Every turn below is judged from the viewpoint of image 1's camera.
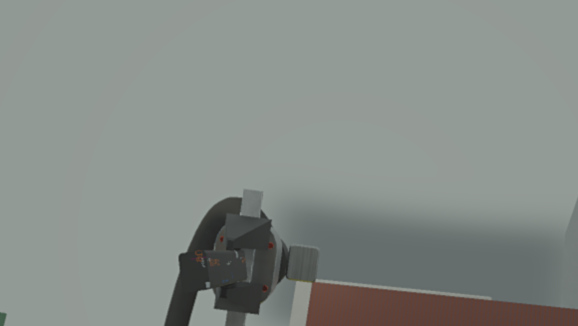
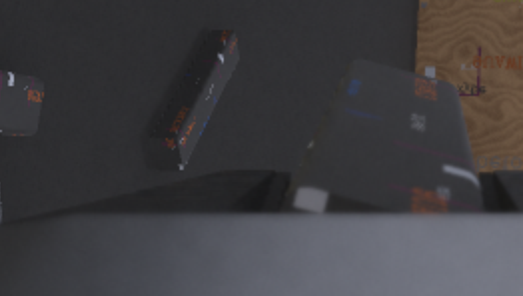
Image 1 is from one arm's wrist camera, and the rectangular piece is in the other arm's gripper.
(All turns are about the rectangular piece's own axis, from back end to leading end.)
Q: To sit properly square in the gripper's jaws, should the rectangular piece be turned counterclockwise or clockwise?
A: Clockwise
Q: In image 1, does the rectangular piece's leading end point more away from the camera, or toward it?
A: Toward
